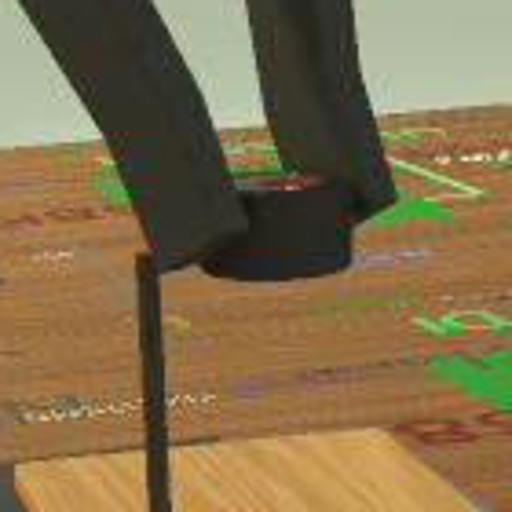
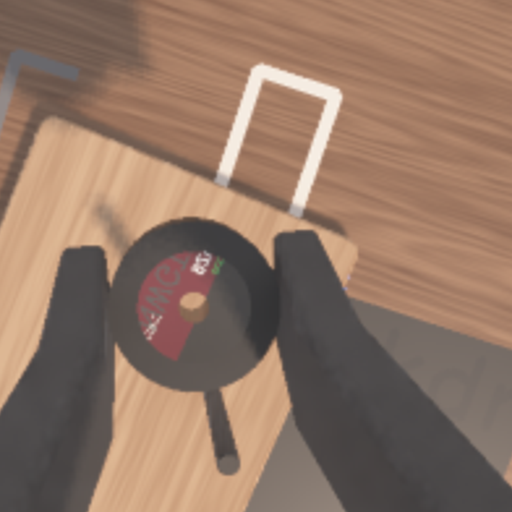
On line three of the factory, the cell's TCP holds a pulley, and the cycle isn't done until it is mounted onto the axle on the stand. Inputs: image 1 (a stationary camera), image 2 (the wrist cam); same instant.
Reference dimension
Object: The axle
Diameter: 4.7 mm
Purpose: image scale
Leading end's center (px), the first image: x=275, y=267
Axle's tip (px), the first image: x=146, y=252
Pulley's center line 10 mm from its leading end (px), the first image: x=274, y=214
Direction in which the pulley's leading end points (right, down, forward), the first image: [0.04, 0.94, 0.32]
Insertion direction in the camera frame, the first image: [0.04, 0.94, 0.33]
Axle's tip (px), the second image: x=228, y=464
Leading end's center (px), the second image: x=191, y=295
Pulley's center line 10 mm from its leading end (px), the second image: x=193, y=302
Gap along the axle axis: 0 mm
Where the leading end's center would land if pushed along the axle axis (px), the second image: x=191, y=295
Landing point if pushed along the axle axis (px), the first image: x=275, y=268

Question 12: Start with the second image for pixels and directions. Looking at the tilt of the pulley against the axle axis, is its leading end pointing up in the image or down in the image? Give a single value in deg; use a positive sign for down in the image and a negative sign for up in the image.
0

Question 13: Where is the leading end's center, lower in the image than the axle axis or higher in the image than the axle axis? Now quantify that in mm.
33 mm higher

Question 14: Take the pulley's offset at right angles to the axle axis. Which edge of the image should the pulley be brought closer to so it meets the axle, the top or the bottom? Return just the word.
bottom

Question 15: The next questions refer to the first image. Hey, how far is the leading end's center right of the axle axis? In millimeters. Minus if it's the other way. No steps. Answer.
25

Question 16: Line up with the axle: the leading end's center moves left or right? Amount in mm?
25 mm left
